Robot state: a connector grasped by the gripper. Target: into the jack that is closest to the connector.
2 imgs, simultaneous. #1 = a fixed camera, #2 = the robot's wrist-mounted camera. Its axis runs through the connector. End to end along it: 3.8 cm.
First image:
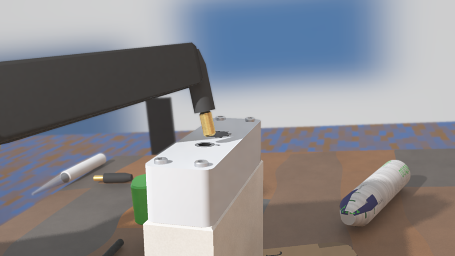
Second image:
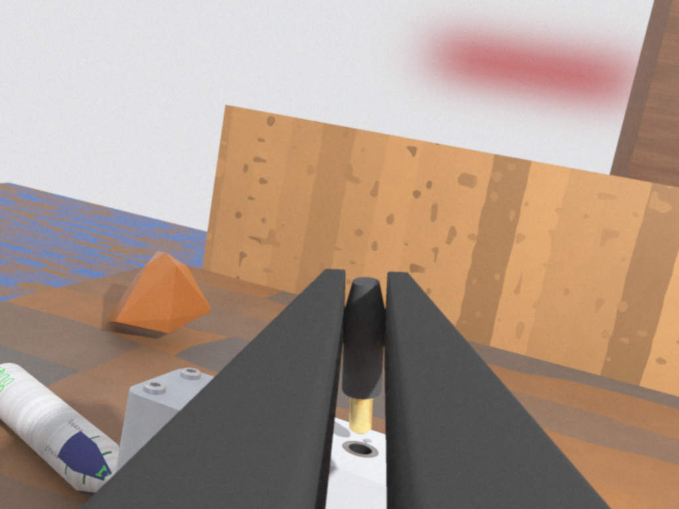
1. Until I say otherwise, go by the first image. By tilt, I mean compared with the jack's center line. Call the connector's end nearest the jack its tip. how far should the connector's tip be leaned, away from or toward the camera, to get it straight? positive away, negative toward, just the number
+10°
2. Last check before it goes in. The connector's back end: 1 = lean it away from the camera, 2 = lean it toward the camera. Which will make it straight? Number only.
2
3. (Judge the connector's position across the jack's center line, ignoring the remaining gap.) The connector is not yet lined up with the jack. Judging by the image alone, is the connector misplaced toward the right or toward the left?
Toward the right
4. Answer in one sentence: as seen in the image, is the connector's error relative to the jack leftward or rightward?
Its error is rightward.
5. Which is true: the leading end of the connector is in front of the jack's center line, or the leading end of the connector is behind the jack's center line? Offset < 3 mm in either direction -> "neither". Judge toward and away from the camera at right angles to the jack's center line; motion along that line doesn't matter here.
neither
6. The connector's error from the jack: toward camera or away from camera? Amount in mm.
Away from camera, 1 mm.
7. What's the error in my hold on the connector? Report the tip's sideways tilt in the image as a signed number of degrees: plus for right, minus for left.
11°
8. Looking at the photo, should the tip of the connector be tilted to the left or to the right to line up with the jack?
To the left.
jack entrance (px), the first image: [204, 144]
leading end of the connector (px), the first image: [210, 135]
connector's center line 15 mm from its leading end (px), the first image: [203, 102]
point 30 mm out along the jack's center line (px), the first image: [203, 76]
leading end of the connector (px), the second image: [360, 429]
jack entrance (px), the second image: [360, 449]
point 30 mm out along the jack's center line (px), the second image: [386, 329]
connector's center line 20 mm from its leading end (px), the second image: [363, 355]
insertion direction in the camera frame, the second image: [-0.20, 0.97, 0.12]
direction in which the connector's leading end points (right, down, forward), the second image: [-0.03, 0.95, 0.30]
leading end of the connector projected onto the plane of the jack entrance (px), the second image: [356, 444]
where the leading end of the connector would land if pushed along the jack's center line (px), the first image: [210, 144]
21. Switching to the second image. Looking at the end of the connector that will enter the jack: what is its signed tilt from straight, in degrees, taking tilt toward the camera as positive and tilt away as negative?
-11°
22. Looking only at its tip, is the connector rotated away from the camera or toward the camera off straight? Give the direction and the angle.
Away from the camera, 11°
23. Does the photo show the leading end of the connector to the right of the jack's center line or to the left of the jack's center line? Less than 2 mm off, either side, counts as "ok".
ok
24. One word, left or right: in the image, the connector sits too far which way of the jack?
left
